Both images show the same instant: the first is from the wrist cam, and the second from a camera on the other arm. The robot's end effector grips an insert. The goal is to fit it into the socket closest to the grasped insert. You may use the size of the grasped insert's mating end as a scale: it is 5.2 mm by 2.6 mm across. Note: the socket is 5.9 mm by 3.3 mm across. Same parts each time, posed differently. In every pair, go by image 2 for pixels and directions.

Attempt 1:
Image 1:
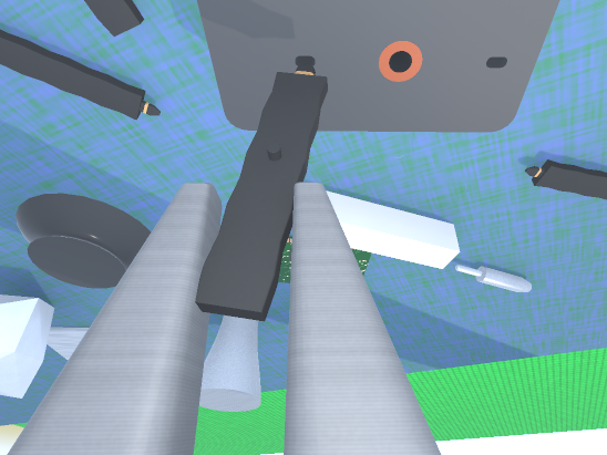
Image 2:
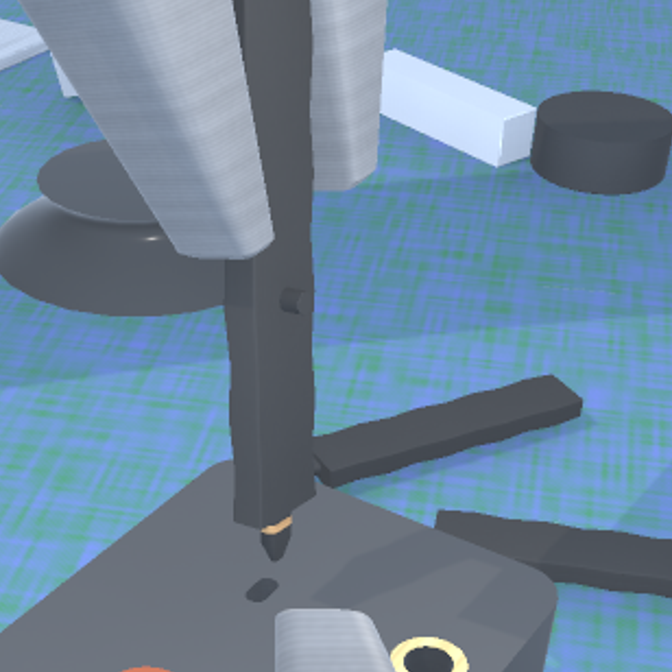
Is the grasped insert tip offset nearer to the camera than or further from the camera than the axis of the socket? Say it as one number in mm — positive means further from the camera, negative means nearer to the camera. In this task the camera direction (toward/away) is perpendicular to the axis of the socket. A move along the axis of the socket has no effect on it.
-3.4

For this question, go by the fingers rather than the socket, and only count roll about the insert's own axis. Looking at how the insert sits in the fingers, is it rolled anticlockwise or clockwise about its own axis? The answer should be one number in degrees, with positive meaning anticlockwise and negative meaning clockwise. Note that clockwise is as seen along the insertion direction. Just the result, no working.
1

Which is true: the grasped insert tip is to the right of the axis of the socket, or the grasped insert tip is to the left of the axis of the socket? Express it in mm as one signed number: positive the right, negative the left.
2.1

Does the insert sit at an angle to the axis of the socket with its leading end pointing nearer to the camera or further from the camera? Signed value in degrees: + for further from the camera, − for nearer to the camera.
-11

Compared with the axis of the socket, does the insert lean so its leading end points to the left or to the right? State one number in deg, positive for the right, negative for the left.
2

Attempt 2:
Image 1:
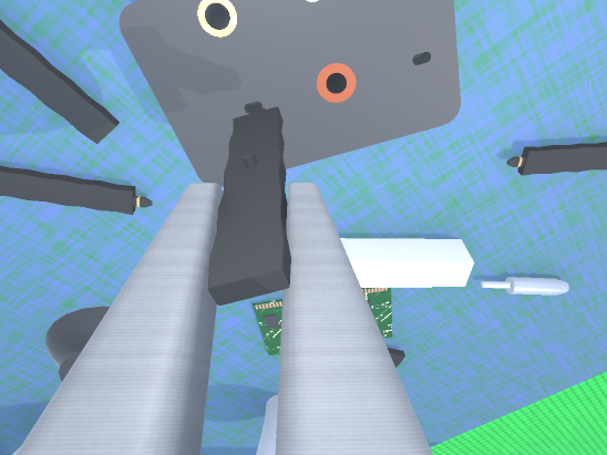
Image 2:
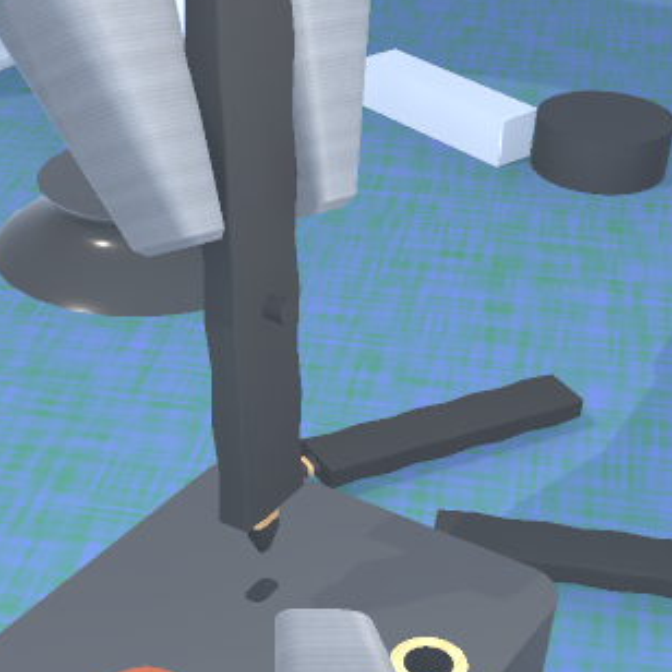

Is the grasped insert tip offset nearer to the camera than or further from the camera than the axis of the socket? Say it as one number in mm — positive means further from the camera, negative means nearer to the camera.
-4.3

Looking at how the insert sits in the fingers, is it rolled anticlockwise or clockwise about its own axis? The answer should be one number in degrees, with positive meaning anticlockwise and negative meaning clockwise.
14

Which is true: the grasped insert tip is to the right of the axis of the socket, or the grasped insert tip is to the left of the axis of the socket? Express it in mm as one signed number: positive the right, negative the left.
0.3

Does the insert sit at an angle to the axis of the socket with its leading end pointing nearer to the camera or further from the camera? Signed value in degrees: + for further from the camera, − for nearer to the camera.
-1

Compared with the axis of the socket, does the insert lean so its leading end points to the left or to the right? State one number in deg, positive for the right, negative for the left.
2
